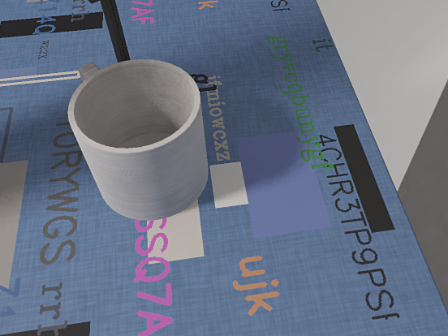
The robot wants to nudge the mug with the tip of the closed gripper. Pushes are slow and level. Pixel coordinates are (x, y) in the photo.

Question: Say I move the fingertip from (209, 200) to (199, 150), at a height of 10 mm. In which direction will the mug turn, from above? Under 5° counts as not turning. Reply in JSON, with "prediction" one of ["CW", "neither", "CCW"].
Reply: {"prediction": "CCW"}
